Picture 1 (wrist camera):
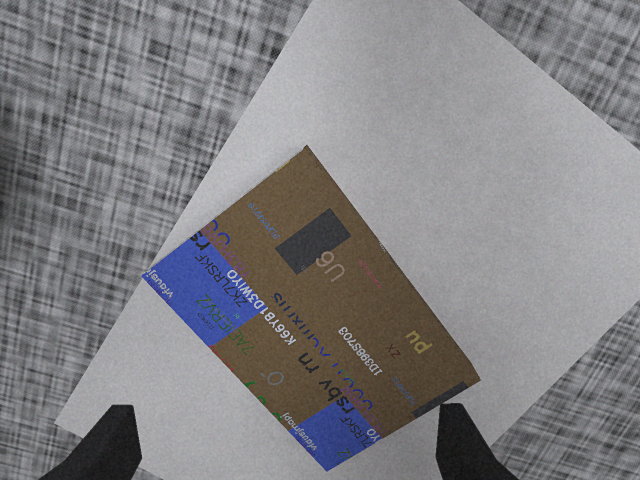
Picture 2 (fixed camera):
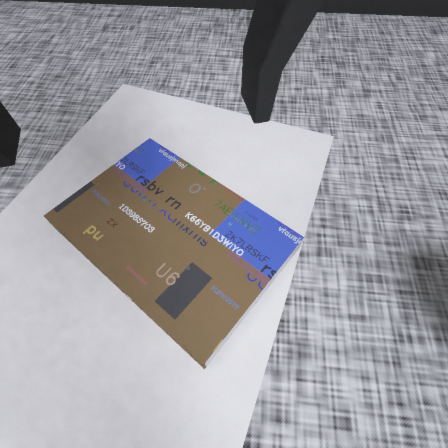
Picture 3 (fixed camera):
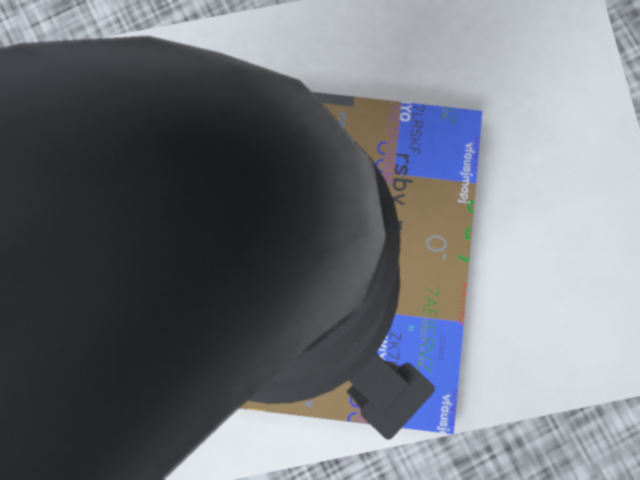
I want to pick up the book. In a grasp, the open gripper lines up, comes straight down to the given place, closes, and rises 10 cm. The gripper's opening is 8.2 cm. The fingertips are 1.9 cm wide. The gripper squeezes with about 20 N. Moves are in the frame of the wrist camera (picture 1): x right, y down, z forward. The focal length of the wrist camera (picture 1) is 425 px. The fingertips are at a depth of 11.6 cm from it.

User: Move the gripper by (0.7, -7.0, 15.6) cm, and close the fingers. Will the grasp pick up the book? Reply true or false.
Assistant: false
